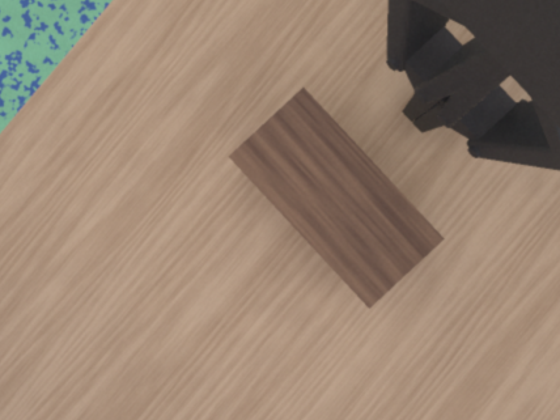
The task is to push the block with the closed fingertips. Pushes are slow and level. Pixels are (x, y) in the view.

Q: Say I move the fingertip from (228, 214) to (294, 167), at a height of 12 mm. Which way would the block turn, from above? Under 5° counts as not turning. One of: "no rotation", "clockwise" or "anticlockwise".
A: clockwise
